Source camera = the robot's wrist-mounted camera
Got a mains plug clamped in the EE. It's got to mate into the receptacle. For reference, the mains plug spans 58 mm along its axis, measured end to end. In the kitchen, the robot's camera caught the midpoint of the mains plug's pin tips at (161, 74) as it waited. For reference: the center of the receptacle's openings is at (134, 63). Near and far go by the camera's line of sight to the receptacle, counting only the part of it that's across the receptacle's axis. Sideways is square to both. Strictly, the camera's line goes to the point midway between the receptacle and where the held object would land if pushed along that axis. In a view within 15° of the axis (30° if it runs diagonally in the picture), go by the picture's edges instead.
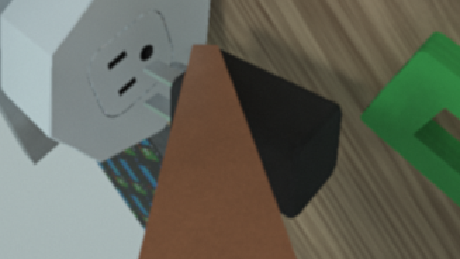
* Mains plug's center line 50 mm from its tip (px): (293, 147)
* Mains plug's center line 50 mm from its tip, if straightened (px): (284, 158)
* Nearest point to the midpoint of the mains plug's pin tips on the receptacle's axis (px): (154, 77)
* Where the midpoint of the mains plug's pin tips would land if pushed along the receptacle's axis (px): (140, 61)

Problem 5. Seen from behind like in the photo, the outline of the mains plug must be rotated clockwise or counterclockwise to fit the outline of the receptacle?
counterclockwise

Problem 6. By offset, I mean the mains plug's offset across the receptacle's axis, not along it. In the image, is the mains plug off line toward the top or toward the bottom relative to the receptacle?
Toward the top

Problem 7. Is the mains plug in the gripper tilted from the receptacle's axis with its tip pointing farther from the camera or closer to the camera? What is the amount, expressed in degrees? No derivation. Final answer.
Closer, 3°

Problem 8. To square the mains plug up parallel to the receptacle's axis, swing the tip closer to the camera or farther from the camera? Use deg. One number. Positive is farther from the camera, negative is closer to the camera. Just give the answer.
+3

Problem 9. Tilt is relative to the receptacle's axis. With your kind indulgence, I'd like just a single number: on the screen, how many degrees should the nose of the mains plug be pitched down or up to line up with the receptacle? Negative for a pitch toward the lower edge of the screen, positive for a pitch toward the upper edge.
+4°

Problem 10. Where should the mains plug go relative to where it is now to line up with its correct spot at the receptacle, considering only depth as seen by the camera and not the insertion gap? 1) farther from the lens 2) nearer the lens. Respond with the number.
2

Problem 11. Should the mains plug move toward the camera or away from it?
toward
